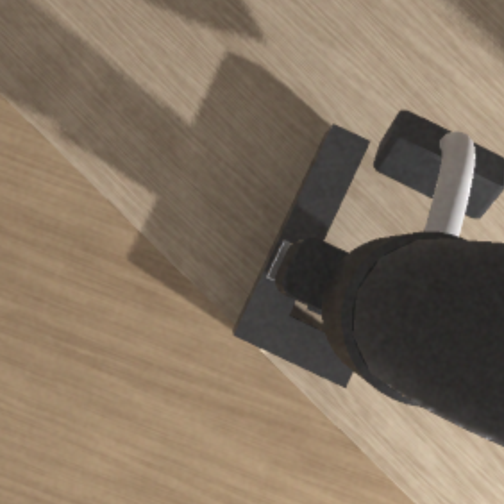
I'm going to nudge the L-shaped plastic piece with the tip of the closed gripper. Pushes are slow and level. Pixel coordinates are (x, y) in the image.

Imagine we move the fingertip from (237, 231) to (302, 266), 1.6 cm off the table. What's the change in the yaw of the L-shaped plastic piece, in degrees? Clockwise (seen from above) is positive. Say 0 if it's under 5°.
0
